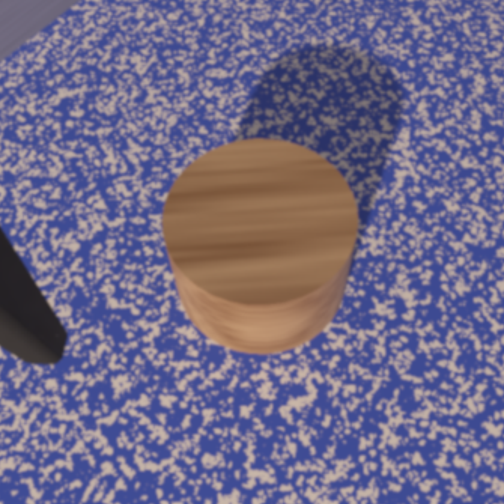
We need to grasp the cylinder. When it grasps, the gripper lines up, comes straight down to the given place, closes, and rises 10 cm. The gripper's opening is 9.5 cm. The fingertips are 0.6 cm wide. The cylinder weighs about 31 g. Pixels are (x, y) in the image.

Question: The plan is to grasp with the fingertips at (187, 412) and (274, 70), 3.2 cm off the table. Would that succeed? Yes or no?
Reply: No
